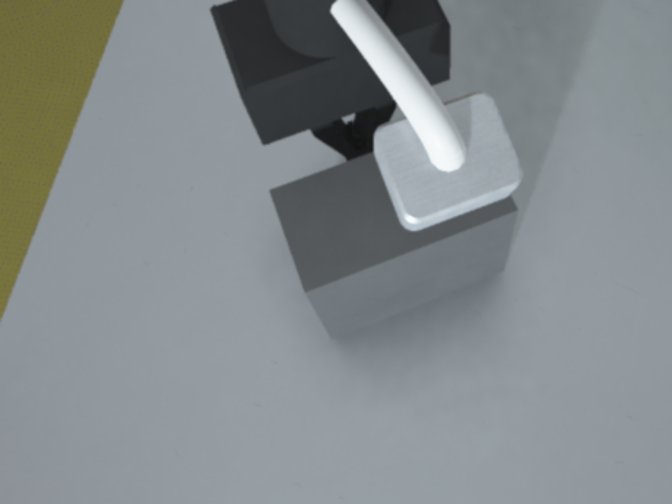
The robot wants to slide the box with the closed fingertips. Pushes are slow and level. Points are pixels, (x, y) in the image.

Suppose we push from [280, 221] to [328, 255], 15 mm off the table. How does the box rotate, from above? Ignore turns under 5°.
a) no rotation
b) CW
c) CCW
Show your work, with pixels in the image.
In the image, it goes mostly right.
The center of mass is at [397, 234]. Projected to the push's height, it's at [400, 254].
The push's line passes below the center of mass.
Pushing right, below the center of mass, turns it counterclockwise.
Answer: c
